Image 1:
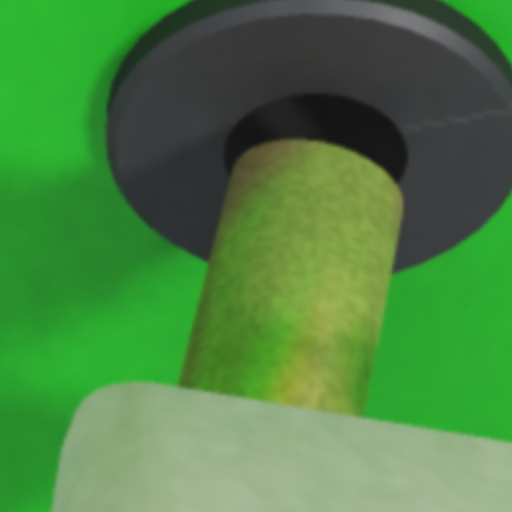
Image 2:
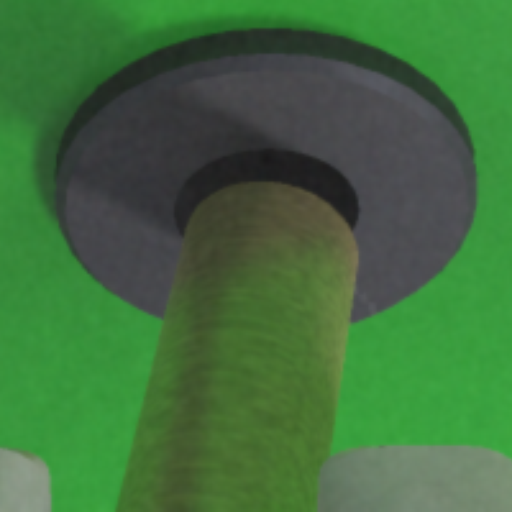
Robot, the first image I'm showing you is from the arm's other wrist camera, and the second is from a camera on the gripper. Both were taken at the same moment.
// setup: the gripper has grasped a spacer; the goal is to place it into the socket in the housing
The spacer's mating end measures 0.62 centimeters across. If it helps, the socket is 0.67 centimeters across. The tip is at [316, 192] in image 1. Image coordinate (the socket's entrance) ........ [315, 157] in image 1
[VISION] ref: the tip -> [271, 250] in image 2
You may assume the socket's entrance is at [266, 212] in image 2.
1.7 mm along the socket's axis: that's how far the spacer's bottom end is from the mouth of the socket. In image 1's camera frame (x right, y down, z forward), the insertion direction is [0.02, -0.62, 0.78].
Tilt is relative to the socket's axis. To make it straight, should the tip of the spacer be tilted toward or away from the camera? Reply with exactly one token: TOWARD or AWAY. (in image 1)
AWAY
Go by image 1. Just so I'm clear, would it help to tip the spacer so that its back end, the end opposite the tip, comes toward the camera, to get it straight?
Yes
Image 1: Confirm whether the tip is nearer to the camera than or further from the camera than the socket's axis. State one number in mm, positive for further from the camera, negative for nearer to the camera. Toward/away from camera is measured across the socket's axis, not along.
0
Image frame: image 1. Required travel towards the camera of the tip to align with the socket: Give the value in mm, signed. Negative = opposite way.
0
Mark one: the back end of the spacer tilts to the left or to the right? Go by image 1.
left
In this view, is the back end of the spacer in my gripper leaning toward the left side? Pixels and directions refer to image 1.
Yes
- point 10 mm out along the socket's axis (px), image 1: [317, 392]
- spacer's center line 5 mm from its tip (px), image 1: [289, 316]
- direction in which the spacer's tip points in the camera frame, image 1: [0.21, -0.70, 0.68]
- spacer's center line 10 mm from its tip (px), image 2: [228, 466]
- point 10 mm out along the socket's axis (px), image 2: [276, 453]
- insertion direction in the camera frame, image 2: [0.00, -0.61, 0.79]
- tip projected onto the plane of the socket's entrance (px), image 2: [269, 212]
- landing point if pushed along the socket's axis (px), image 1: [316, 155]
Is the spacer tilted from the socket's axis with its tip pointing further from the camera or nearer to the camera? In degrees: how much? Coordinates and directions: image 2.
further, 9°
